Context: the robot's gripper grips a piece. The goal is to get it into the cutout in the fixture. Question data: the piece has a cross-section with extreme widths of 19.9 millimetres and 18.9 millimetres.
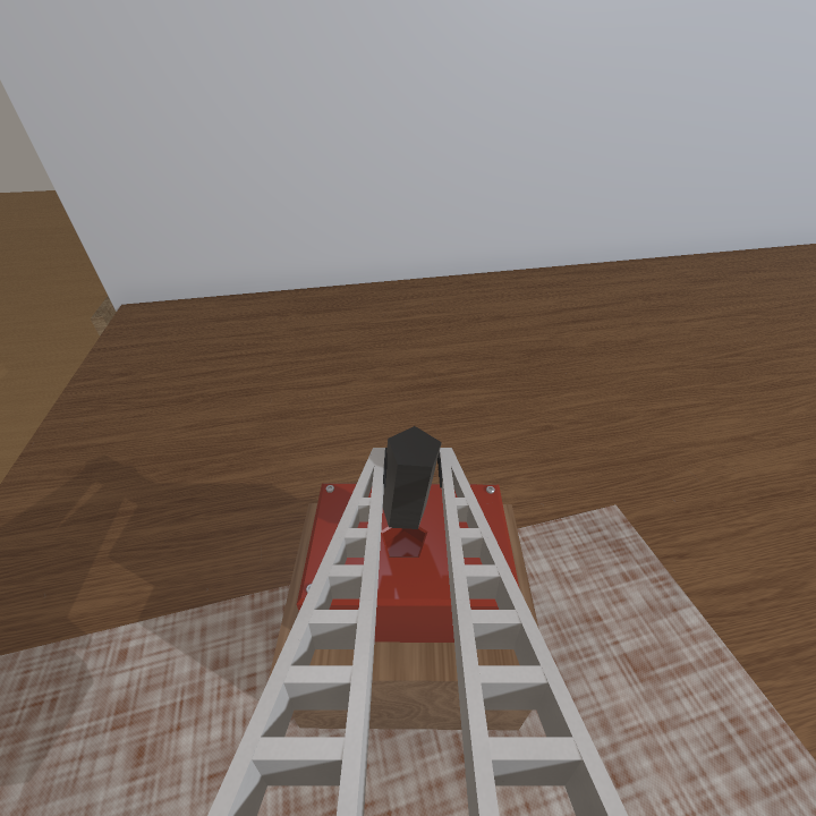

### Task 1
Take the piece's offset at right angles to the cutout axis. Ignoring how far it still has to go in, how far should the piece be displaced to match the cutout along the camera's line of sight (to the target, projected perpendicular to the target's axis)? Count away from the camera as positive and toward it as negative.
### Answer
-1 mm
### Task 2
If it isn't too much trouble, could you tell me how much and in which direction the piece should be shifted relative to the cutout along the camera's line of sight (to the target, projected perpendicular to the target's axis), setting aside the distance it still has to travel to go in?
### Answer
1 mm toward the camera
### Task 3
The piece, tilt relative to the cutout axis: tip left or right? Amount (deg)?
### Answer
left, 6°
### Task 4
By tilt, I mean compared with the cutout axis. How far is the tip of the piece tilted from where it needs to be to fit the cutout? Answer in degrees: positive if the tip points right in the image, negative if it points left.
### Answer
-6°
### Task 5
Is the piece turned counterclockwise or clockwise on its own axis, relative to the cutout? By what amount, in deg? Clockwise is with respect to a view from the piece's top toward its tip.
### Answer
0°
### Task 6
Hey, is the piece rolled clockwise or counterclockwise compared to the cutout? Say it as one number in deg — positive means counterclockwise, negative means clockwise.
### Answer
0
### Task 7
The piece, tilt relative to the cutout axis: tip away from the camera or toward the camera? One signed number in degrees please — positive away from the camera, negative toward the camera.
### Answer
4
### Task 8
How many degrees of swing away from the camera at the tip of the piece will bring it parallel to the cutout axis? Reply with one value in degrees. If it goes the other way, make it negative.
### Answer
-4
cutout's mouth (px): (403, 538)
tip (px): (403, 510)
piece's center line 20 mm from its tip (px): (408, 484)
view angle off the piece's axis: 32°
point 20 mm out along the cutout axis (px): (403, 512)
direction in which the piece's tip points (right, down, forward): [-0.10, 0.71, 0.70]
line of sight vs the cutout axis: 32°
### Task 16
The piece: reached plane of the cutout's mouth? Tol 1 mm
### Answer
no
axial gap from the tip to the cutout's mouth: 20 mm
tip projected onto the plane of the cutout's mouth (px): (404, 536)
